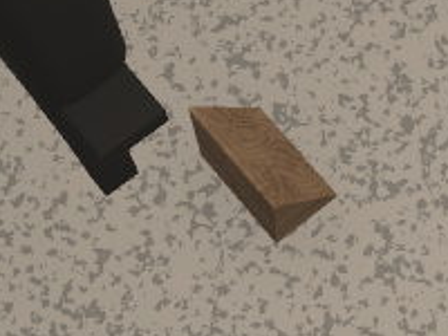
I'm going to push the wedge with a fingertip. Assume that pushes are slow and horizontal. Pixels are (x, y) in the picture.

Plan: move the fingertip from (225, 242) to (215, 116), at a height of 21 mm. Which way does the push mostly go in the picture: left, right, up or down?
up

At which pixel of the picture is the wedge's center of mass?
(258, 169)

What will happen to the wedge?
It slides, and turns clockwise by about 20° (seen from above).
